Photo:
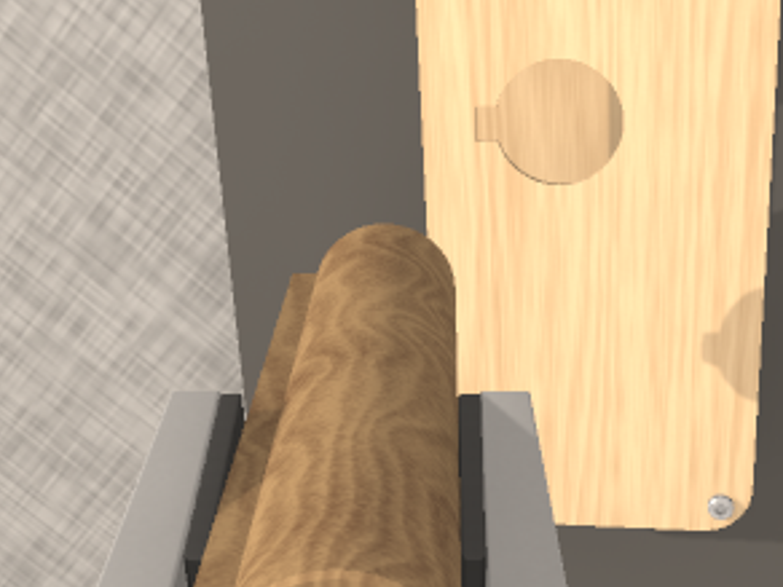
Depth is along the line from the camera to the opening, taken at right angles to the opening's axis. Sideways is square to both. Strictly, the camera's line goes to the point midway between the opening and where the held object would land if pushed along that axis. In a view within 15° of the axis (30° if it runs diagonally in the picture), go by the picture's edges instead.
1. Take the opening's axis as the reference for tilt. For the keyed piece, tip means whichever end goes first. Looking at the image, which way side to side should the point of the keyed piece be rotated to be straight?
Right
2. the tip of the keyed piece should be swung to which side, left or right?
right
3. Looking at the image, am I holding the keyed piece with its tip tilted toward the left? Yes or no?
Yes
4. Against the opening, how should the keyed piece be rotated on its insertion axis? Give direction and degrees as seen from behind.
Anticlockwise 2°
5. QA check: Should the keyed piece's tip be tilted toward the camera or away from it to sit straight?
The tip should be tilted 3° toward the camera.
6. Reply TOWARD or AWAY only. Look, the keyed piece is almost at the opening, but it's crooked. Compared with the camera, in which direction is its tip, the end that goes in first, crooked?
AWAY
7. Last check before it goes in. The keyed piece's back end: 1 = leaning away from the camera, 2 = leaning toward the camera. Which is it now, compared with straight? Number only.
2
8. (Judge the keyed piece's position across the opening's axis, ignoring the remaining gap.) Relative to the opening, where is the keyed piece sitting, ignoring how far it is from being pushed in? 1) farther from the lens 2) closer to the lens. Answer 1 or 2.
1
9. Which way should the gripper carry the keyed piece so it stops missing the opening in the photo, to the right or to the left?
It should carry it to the right.
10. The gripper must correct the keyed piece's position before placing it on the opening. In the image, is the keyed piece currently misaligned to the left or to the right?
To the left
